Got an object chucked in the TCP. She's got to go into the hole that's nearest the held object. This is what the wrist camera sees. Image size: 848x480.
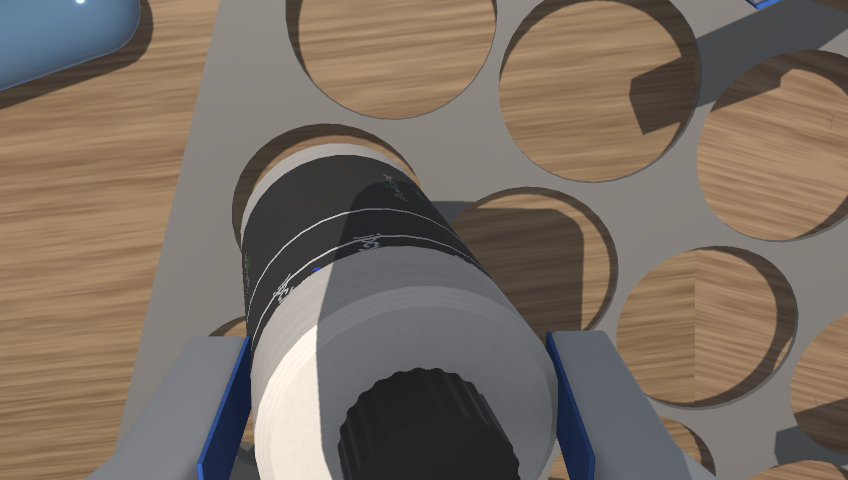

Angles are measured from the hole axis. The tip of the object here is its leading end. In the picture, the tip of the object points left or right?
left
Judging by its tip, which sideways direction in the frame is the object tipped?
Left
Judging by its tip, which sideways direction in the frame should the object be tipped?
Right
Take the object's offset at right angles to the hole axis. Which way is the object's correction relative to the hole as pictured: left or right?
Left
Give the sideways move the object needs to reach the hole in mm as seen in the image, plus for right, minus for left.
-2.1 mm
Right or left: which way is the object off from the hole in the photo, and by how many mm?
Right, 2.1 mm
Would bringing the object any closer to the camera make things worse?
Yes
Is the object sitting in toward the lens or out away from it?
in
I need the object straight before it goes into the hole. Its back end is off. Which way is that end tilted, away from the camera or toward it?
Toward the camera.
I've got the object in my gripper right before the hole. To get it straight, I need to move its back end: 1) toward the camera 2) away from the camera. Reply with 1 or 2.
2
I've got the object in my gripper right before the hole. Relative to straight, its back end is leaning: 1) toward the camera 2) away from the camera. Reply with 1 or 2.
1
